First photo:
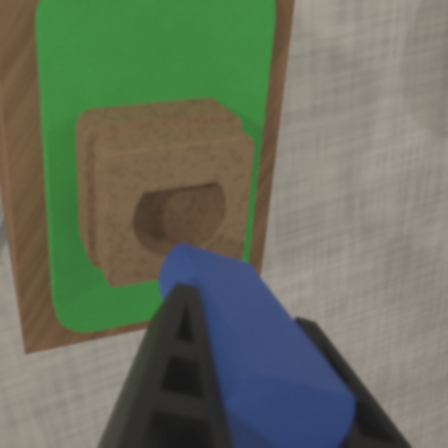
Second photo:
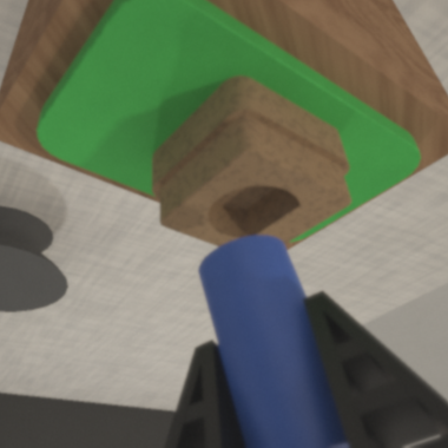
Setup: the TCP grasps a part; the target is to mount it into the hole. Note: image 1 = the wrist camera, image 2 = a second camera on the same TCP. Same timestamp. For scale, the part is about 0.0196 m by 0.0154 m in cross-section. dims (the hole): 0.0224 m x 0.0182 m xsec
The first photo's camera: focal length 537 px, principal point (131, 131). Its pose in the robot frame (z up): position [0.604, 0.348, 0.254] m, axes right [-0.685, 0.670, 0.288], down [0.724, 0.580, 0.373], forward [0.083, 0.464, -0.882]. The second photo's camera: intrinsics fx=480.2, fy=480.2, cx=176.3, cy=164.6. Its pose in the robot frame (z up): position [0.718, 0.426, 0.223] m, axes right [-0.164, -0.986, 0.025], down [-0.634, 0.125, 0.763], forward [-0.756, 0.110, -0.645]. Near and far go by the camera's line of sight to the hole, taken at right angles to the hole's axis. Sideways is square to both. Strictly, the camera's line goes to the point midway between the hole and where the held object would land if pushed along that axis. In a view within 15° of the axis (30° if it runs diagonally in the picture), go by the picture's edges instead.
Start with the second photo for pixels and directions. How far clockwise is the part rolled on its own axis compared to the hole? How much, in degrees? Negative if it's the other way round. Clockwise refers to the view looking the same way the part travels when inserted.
23
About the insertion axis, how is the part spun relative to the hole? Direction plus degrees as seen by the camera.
CW 23°
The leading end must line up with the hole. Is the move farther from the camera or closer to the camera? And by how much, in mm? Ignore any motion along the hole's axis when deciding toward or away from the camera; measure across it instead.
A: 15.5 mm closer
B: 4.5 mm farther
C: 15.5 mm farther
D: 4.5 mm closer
B
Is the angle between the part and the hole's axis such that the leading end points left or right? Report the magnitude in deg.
11° left
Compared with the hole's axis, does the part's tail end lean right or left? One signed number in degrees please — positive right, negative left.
11
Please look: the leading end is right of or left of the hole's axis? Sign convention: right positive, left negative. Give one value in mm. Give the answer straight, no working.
-4.1
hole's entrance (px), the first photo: (180, 214)
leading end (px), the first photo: (205, 277)
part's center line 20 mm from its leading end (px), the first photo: (240, 337)
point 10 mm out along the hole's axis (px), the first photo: (198, 239)
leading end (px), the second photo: (242, 261)
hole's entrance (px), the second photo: (253, 213)
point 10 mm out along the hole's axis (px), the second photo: (259, 250)
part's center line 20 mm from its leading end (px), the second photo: (273, 352)
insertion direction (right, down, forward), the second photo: [-0.02, -0.76, 0.65]
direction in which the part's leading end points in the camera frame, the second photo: [-0.21, -0.73, 0.65]
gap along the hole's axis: 14.7 mm
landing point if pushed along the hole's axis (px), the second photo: (235, 205)
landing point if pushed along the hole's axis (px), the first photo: (178, 237)
